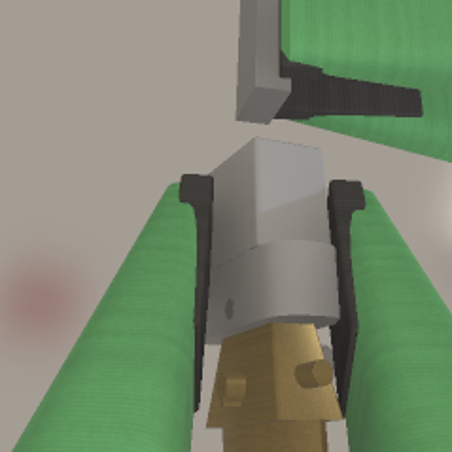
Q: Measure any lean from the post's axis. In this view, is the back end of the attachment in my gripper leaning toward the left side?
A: No
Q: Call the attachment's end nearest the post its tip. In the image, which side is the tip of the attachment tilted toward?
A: Left
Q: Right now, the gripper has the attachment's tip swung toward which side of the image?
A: Left
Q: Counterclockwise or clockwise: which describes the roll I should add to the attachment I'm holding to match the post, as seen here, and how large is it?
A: Counterclockwise, 13°.
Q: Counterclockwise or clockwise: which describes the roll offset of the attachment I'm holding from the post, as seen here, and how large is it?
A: Clockwise, 13°.
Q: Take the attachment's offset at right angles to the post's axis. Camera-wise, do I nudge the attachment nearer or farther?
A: nearer
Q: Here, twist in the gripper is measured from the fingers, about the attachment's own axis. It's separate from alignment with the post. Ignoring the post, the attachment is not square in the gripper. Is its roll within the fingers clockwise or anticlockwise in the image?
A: Clockwise
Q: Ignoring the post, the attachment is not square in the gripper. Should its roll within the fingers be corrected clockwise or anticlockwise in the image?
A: Anticlockwise
